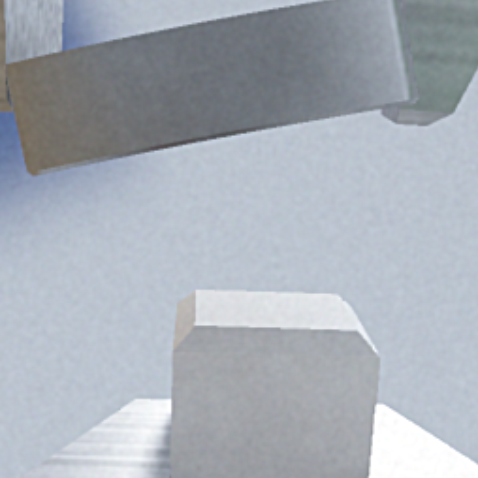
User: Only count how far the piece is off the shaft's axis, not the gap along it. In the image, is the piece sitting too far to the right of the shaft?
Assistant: No
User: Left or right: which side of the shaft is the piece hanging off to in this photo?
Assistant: left
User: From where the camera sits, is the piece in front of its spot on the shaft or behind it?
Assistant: in front
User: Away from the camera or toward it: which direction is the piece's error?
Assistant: Toward the camera.
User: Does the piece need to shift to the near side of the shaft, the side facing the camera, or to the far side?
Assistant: far
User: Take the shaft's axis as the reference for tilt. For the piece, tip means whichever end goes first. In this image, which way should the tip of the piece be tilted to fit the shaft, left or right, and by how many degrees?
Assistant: Left, 13 degrees
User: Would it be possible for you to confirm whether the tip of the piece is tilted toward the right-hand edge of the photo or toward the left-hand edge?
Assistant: It is tilted toward the right-hand edge.
